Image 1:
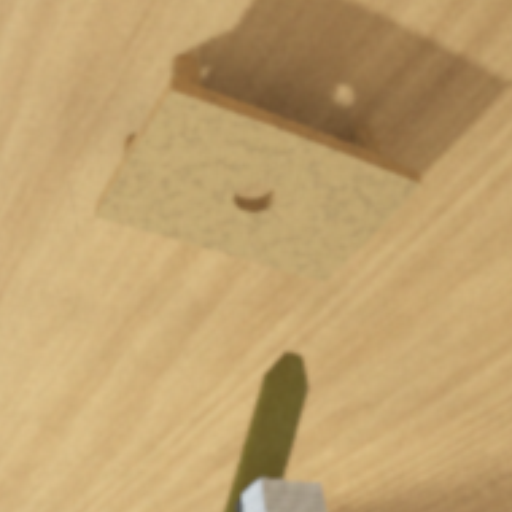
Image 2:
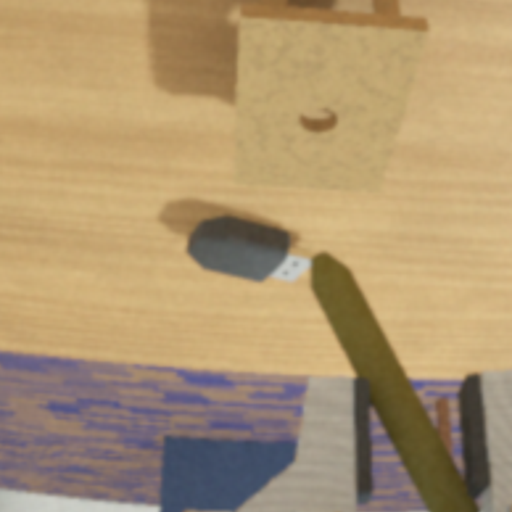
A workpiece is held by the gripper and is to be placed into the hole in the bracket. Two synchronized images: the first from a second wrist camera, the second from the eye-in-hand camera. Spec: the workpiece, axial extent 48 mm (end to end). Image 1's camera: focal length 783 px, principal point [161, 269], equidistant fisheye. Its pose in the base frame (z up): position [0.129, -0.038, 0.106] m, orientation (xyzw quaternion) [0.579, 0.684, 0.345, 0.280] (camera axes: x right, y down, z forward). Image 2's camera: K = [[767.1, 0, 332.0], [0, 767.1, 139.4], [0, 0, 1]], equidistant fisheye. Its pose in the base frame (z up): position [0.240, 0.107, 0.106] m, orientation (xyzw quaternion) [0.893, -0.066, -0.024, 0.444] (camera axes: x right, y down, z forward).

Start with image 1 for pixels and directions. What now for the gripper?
Tilt the workpiece's back end 22° right and 18° towards the camera, pivoting on its tip. Shift the workpiece 3.0 mm left and 1.6 mm towards the camera. Then guide it straight in.
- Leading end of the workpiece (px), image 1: [293, 354]
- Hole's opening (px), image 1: [255, 197]
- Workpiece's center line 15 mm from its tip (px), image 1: [266, 451]
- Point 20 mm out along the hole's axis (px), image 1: [266, 293]
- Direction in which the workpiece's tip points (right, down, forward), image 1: [0.29, -0.92, 0.25]
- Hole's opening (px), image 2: [318, 120]
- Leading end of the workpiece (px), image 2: [318, 255]
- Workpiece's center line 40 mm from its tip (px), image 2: [436, 478]
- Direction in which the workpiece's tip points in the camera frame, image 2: [-0.45, -0.81, 0.39]
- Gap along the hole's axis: 30.6 mm
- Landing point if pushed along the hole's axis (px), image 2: [317, 109]
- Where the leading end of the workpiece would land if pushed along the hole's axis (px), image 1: [273, 201]
